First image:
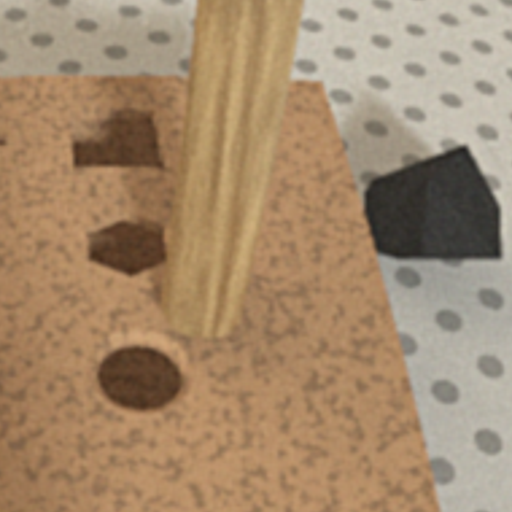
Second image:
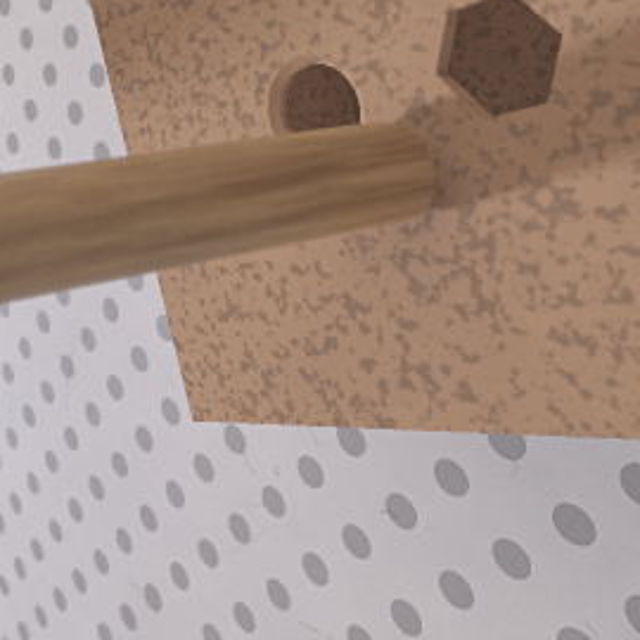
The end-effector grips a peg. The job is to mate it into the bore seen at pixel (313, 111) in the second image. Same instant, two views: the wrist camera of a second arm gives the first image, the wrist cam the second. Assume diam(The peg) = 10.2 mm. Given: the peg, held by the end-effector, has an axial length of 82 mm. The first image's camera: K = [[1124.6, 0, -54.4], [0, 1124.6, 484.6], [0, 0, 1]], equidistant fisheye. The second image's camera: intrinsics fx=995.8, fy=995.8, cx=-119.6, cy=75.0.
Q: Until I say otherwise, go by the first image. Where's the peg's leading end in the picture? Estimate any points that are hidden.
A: (200, 310)
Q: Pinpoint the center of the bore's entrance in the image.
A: (140, 370)
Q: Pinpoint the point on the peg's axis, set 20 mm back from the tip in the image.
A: (220, 194)
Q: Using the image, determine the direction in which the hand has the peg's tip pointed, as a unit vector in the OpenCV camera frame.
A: [0.06, 0.52, 0.85]
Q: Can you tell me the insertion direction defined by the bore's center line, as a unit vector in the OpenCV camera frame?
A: [0.06, 0.52, 0.85]
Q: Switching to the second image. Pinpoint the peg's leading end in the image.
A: (391, 170)
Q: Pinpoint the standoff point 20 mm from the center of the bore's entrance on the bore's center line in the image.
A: (176, 129)
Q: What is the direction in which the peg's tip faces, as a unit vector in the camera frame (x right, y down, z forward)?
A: [0.89, -0.07, 0.45]
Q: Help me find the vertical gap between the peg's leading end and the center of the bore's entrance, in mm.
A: 1
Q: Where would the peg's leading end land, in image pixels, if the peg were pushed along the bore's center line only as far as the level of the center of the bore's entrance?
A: (400, 169)
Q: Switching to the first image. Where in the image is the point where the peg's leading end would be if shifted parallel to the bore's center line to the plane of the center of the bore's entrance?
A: (199, 317)
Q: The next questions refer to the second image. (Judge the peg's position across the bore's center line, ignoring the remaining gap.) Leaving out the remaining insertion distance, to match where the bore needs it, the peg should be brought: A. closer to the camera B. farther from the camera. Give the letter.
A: B
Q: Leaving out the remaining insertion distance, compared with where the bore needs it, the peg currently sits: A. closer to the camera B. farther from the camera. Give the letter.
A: A
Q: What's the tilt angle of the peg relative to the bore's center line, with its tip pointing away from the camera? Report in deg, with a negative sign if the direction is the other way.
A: 0
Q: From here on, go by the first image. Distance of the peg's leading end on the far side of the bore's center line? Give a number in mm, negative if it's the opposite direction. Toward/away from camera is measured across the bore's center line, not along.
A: +10
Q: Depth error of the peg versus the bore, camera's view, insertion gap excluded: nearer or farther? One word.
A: farther
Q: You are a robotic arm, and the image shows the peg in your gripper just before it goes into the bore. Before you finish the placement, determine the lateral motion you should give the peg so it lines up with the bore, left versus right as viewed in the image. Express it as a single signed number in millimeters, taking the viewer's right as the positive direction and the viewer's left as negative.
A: -6 mm
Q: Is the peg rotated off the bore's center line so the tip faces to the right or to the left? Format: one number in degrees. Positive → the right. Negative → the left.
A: 0
